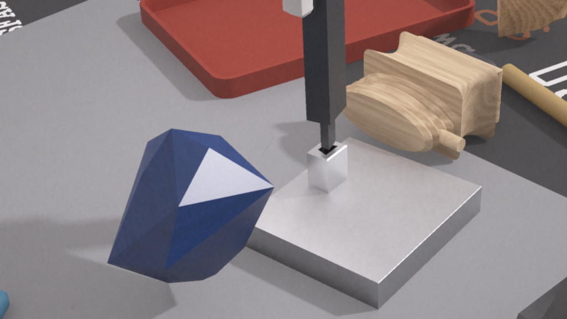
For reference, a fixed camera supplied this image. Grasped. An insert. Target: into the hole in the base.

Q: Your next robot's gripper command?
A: Twist the insert 13° clockwise, as seen from its upper end. Then slide it straight in.
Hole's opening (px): (326, 148)
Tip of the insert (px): (327, 145)
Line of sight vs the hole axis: 57°
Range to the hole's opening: 41.6 cm
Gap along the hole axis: 1.4 mm
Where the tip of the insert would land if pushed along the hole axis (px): (327, 148)
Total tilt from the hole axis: 0°
